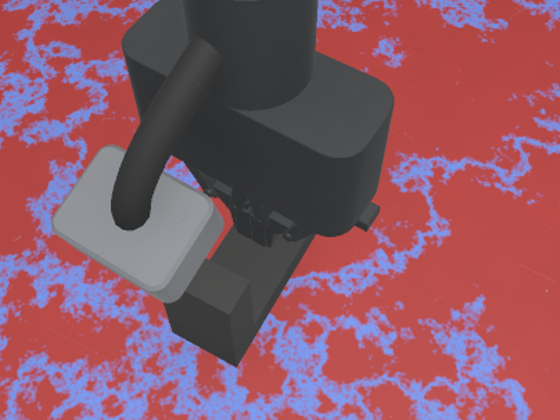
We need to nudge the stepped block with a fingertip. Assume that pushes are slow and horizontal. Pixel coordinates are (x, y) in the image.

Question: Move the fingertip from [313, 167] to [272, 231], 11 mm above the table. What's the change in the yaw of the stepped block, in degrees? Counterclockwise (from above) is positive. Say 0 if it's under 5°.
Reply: 0
